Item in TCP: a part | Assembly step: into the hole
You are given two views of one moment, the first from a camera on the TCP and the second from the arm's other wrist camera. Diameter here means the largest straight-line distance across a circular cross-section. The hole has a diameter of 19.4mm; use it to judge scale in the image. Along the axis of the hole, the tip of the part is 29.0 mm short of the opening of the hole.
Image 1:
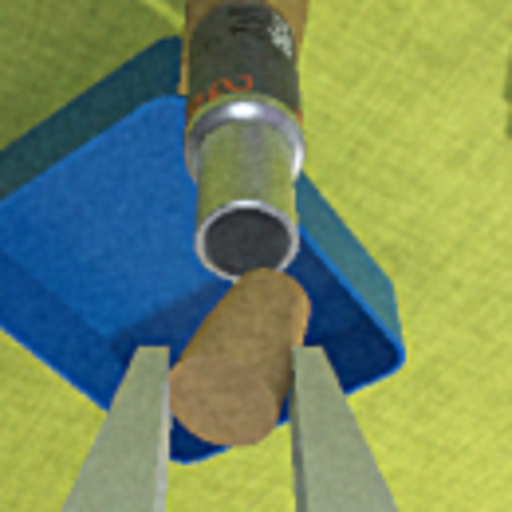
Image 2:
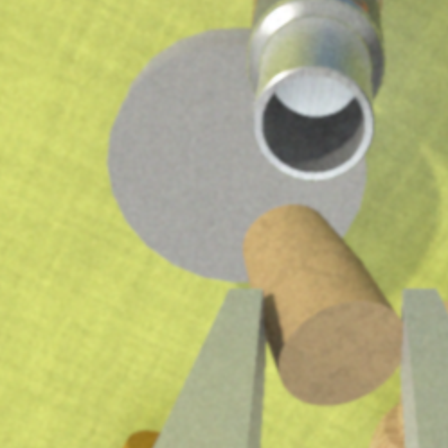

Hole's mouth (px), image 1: [246, 243]
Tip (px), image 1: [270, 302]
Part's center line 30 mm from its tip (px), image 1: [220, 402]
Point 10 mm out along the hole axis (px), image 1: [247, 274]
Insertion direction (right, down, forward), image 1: [-0.01, -0.72, 0.69]
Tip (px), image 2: [286, 243]
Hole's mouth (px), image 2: [313, 125]
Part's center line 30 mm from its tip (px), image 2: [343, 354]
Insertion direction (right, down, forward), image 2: [-0.01, -0.52, 0.86]
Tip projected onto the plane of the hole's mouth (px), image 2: [292, 171]
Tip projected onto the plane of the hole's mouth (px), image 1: [266, 209]
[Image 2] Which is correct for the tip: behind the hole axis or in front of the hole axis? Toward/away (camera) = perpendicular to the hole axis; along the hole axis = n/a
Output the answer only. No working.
Behind
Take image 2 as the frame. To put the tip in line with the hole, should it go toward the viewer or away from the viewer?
Toward
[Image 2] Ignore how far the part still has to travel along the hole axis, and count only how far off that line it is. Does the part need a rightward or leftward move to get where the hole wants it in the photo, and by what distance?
Rightward, 3.5 mm
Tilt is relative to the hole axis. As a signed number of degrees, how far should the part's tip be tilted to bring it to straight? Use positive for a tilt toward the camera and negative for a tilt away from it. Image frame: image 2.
-6°
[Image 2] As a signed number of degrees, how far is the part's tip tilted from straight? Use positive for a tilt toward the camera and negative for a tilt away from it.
+6°
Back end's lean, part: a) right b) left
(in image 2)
a
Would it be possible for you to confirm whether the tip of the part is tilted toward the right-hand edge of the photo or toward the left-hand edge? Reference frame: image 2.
It is tilted toward the left-hand edge.
